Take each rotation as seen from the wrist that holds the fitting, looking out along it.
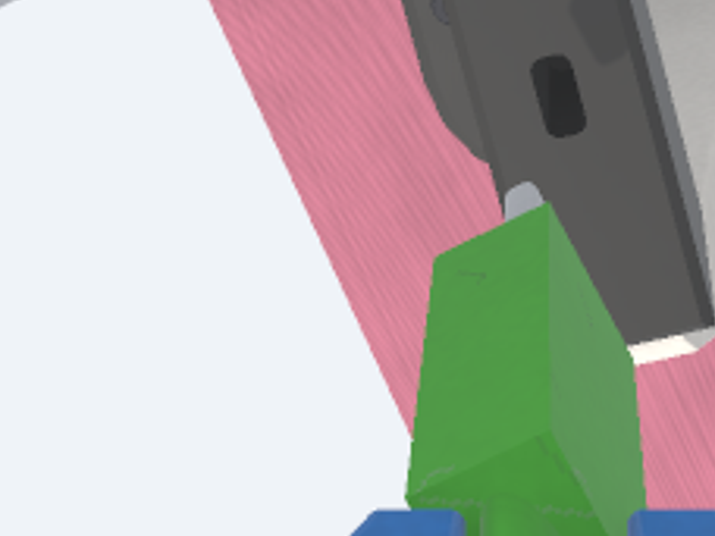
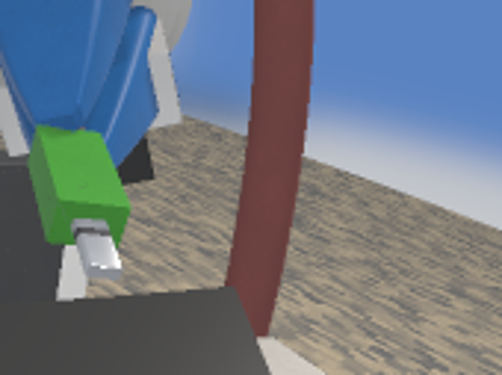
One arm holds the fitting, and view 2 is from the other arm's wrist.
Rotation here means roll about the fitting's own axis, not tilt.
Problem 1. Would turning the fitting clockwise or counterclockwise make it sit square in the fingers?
Clockwise

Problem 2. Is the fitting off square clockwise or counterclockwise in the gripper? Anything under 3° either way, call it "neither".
Counterclockwise
